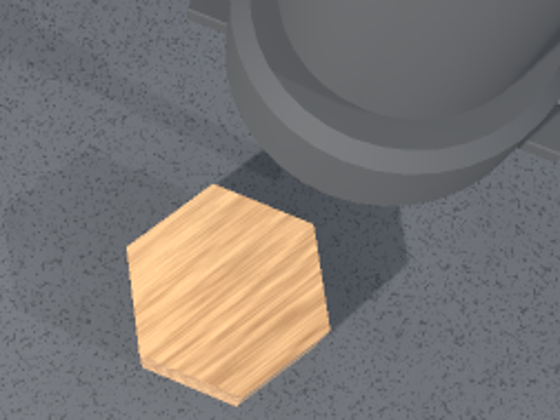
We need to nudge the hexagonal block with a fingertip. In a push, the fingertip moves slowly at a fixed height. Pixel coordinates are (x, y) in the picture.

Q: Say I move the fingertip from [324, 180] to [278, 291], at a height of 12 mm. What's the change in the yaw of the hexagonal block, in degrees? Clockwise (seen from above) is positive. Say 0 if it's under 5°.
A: 17
